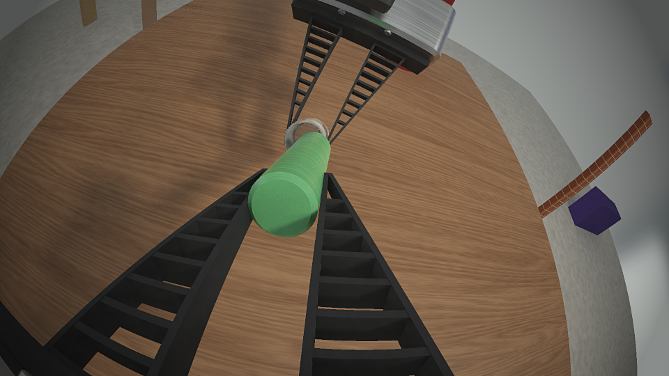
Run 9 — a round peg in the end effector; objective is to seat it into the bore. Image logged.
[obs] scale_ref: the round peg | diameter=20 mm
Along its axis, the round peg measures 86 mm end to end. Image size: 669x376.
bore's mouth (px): (304, 140)
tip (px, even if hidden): (313, 148)
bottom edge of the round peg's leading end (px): (314, 162)
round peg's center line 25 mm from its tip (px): (308, 157)
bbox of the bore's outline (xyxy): [287, 123, 321, 157]
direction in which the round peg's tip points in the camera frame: [0.03, -0.34, 0.94]
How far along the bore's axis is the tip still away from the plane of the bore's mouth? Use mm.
Hard to tell when looking along the axis: about 0 to 7 mm. A look from the side would help.
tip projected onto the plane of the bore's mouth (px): (313, 148)
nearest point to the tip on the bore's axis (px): (303, 140)
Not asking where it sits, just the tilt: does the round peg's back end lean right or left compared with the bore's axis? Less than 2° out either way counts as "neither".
neither
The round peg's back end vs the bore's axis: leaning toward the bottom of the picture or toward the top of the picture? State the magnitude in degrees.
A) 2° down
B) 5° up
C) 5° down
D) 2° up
C
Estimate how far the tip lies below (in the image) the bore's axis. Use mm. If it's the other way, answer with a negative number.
4.8
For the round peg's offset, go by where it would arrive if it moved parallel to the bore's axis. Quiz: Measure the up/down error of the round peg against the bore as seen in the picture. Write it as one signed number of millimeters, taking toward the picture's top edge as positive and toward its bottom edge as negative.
-4.8 mm
